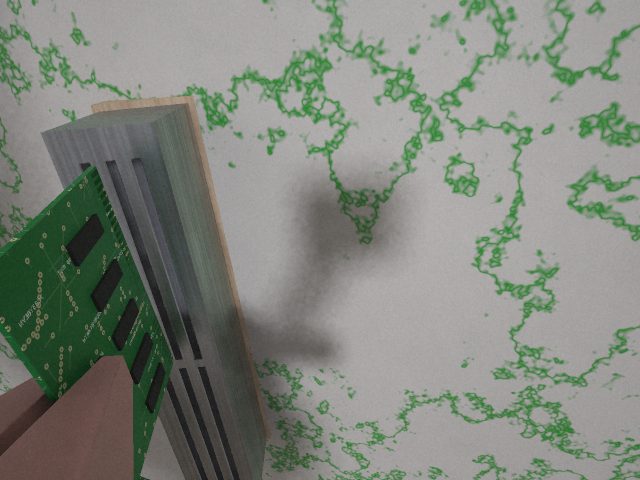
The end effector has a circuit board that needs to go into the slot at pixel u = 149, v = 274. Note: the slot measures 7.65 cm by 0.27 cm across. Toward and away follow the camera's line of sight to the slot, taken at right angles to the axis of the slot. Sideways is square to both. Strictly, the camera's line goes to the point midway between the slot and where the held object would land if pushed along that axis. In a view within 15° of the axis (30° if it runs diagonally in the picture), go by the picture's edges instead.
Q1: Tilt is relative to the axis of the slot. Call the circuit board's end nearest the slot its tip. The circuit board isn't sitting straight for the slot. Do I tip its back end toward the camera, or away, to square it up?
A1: Toward
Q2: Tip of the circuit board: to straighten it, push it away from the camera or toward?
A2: Away
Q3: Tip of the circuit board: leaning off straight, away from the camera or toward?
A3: Toward
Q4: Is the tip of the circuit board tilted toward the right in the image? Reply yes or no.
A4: no
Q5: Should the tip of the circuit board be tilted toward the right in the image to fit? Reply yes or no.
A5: yes
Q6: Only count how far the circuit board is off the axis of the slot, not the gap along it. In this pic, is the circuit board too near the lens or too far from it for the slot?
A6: Too near
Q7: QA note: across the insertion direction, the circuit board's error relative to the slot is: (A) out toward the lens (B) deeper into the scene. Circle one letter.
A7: A
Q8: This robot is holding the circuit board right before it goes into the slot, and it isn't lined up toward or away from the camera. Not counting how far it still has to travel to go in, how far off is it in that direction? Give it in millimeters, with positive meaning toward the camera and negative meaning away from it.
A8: +2.0 mm
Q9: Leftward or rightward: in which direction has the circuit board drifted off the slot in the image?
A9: Leftward
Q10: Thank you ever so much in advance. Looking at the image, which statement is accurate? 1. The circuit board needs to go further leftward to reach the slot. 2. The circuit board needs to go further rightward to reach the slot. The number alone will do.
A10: 2
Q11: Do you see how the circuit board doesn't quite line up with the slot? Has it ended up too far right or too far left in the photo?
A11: It's ended up too far left.
